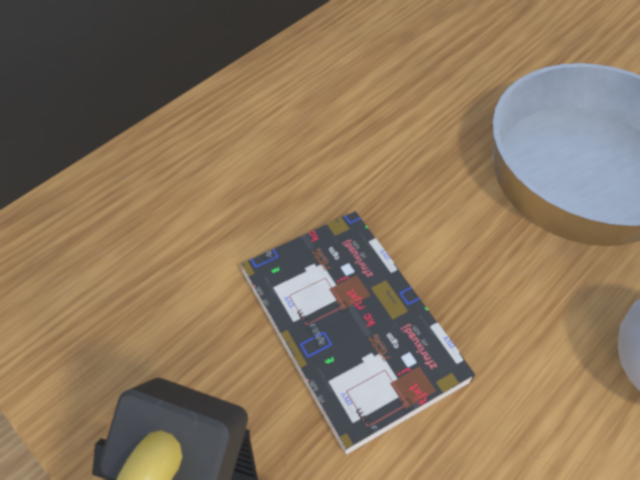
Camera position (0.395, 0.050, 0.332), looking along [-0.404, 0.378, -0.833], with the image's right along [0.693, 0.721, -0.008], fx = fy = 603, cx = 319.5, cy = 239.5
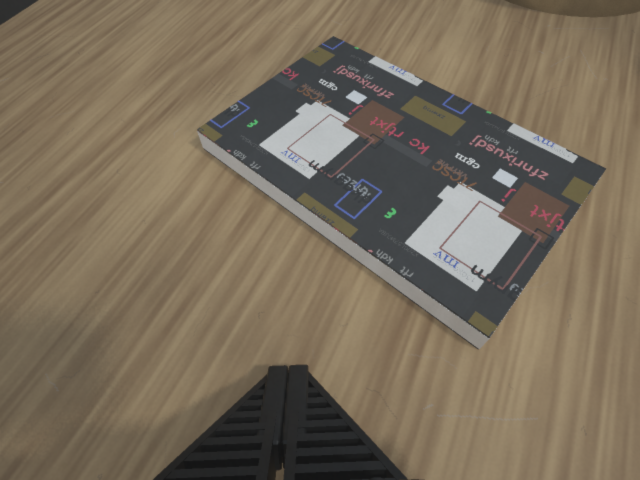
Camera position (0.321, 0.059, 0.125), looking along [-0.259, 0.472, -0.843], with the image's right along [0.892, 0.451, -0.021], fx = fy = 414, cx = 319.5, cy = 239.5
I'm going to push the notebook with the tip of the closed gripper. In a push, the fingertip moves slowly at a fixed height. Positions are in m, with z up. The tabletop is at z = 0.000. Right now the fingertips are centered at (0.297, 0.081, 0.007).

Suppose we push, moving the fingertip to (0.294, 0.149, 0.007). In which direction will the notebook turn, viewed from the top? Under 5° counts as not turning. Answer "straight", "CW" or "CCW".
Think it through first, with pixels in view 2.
The push goes from (289, 376) to (373, 200).
In view 2, it goes mostly up.
The center of mass is at (389, 158).
The push's line passes through the center of mass.
Pushing up, through the center of mass, slides it with almost no turn.
Answer: straight

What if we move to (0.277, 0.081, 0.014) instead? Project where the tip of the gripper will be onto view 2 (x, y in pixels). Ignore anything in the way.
(224, 337)

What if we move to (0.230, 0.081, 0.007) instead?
(107, 281)
